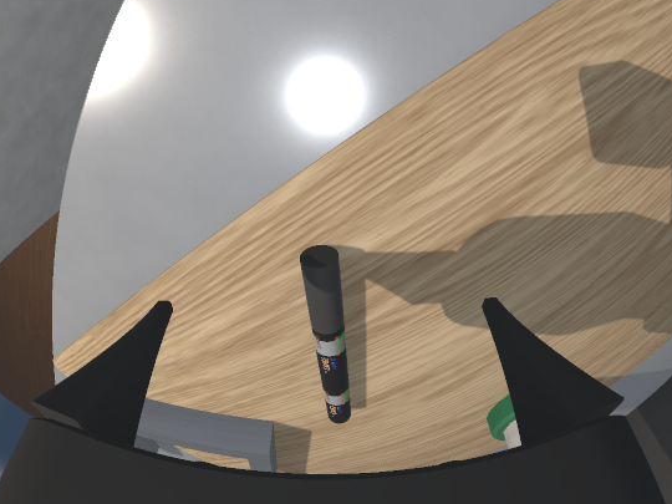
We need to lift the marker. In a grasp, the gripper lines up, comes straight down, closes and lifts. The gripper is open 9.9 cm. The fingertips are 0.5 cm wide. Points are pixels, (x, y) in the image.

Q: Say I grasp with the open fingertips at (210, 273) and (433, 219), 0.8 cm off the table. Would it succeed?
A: No
